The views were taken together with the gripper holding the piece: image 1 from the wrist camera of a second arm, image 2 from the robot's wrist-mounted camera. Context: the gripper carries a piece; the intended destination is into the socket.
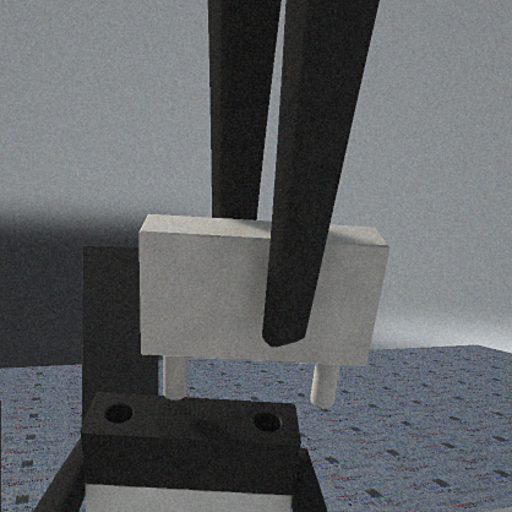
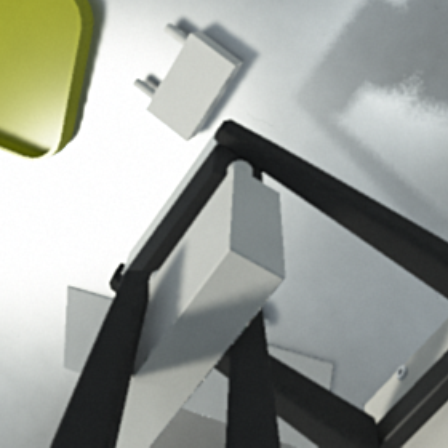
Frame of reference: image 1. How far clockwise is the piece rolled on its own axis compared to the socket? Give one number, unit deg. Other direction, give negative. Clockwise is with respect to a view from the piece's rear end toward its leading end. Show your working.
Across its leading end, its midline runs from (163, 393) to (332, 402)
Matched to the socket, that would run from (164, 393) to (332, 403)
So it's rolled about 1° anticlockwise
So: -1
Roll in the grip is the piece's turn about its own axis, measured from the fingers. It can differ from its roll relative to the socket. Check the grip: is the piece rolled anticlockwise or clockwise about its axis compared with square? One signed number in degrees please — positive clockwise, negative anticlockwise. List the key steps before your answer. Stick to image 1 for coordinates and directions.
Across its leading end, its midline runs from (163, 393) to (332, 402)
Square in the fingers, that would run from (169, 422) to (316, 377)
So it's rolled about 29° clockwise
So: 29
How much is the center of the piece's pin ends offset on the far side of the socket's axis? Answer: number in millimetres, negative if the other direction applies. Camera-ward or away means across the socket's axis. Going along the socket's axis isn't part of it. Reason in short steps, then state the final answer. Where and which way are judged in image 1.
Image 1: leading end at (248, 398), socket at (193, 417)
Image 2: leading end at (199, 225), socket at (184, 260)
Let g be the gap along the axis, d the offset away from image 1's camera, and s the offset to the right in image 1
s ≈ 14.0 mm
In image 1 it looks 5.0 mm out along the axis: 0.76 g + 0.65 d - 0.04 s = 5.0
In image 2 it looks 2.5 mm across the axis (right is positive): -0.91 d + 0.41 s = 2.5
Solving: g = 4.3 mm, d = 3.6 mm
So: 3.6
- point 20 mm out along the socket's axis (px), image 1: (195, 352)
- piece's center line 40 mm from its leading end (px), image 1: (261, 257)
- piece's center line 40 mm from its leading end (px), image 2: (184, 336)
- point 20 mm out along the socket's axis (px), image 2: (176, 310)
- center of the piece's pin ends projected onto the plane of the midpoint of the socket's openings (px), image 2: (201, 216)
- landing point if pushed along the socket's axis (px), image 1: (247, 411)
